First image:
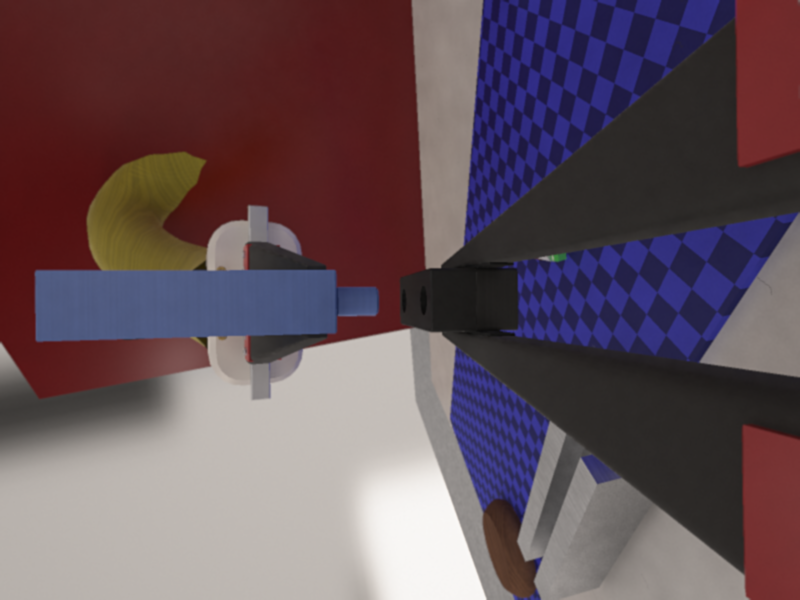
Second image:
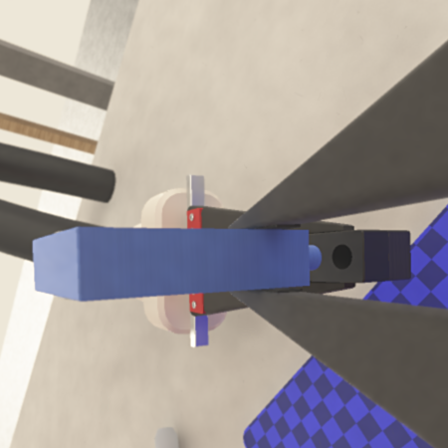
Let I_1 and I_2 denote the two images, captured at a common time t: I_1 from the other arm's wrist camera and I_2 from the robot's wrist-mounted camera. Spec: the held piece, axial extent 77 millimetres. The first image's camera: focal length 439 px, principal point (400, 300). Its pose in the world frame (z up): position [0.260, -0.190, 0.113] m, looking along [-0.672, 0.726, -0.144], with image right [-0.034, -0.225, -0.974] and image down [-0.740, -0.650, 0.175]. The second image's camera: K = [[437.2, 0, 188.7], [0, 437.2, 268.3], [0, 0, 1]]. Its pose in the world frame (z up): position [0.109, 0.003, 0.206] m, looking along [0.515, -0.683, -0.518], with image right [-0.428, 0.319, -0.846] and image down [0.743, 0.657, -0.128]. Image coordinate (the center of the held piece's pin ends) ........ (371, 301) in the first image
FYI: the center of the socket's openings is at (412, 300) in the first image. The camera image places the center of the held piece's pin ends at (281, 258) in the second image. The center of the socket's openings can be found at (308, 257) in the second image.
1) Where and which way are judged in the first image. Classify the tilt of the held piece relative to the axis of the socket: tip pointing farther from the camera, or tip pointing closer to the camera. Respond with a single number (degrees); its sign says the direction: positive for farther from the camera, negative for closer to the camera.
0
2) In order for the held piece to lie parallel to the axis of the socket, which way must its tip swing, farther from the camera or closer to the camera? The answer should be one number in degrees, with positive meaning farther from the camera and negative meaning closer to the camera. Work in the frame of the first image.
0
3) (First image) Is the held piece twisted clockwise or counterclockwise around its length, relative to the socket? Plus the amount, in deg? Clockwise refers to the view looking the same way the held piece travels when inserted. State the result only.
0°
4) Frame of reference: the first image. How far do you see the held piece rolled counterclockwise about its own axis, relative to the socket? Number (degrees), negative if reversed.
0
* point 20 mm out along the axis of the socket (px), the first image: (347, 301)
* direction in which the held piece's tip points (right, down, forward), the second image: [0.87, -0.03, 0.50]
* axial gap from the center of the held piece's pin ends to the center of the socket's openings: 12.8 mm
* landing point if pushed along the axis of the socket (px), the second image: (308, 257)
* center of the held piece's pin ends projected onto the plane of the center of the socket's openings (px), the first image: (412, 300)
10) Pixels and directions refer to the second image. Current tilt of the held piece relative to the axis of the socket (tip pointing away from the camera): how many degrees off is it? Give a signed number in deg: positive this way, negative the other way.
0
